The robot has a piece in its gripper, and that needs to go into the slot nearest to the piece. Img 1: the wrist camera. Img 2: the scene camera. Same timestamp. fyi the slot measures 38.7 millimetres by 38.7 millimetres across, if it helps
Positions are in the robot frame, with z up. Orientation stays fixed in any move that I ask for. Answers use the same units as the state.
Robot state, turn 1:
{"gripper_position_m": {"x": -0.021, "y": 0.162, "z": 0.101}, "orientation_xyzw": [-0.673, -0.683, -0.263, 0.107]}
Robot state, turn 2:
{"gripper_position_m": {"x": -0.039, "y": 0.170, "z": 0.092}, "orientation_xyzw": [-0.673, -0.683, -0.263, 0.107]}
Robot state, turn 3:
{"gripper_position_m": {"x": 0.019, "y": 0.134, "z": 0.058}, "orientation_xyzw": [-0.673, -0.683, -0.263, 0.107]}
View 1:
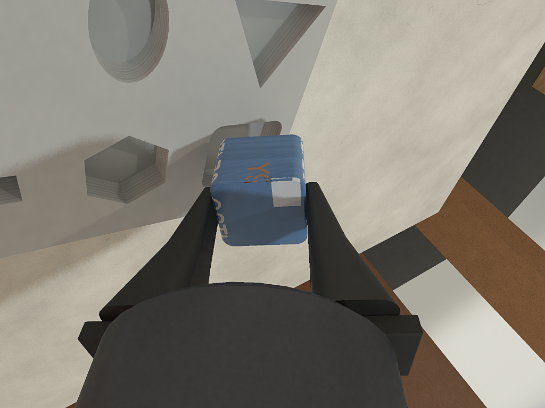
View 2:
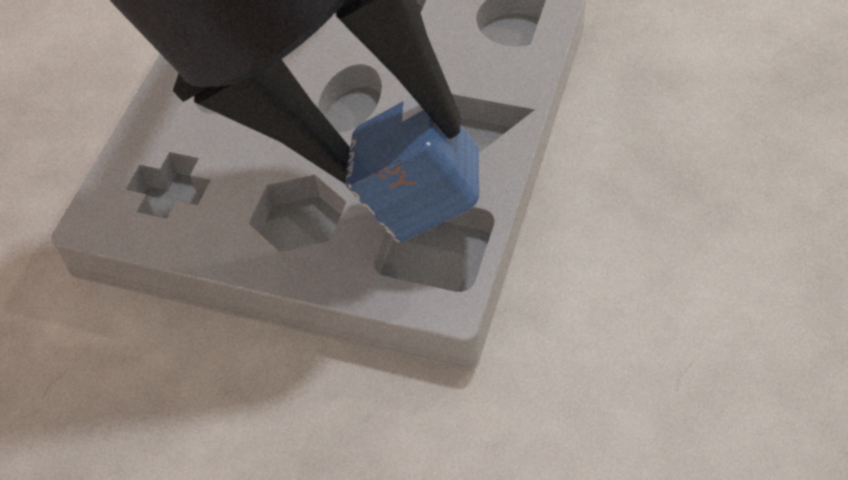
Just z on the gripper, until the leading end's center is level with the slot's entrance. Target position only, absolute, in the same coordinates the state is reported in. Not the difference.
{"x": 0.019, "y": 0.134, "z": 0.039}
